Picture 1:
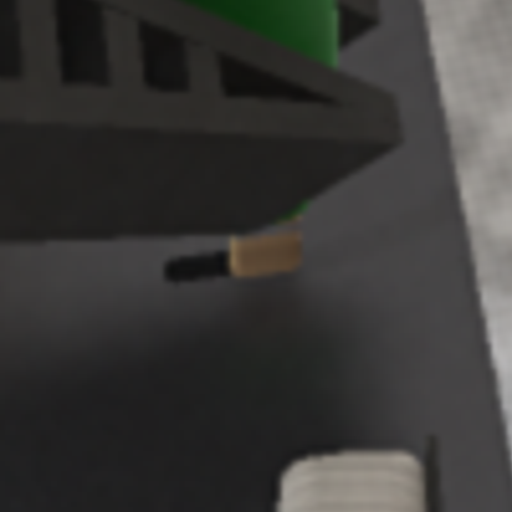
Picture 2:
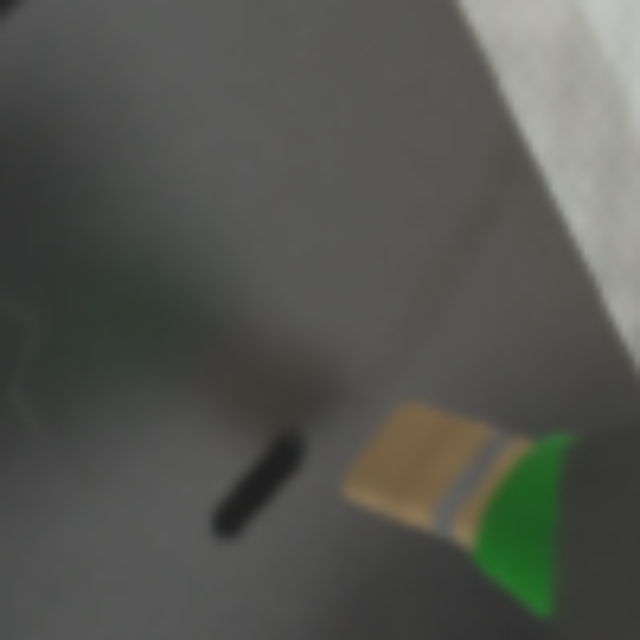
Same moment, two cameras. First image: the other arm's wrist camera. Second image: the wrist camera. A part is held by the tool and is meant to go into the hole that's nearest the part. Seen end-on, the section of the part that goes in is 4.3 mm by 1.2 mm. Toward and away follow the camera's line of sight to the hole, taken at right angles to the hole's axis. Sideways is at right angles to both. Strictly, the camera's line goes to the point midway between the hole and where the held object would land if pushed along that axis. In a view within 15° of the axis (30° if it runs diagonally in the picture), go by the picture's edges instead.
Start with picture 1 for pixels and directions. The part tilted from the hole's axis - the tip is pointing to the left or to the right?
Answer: Left
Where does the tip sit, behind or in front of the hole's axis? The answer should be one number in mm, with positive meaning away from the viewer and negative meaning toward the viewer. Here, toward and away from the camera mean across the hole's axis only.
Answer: -1.5
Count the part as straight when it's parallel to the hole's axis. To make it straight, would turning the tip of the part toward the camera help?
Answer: No
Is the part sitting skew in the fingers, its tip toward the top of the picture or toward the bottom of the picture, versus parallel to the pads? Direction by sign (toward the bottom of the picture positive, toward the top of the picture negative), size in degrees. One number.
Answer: 3
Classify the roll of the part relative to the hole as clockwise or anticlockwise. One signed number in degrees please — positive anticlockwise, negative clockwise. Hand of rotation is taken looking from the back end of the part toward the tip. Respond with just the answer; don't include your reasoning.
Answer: 2
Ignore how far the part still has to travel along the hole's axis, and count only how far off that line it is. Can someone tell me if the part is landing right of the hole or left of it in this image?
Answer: It's landing right of it.
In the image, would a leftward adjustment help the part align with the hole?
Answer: Yes
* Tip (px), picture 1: [266, 265]
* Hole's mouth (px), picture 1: [201, 266]
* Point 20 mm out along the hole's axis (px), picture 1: [172, 106]
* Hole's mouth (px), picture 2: [259, 485]
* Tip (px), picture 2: [379, 449]
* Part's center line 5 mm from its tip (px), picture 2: [474, 483]
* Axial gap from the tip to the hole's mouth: 1.8 mm
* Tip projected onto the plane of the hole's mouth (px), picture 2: [347, 434]
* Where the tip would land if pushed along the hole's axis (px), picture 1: [268, 278]
